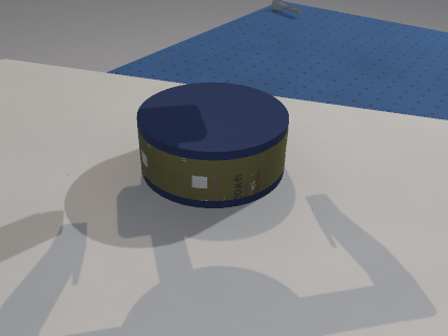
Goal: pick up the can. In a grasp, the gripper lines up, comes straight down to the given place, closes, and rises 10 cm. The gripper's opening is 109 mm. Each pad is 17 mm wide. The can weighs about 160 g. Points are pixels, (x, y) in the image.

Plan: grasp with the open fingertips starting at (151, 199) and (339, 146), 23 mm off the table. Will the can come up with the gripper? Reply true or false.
false
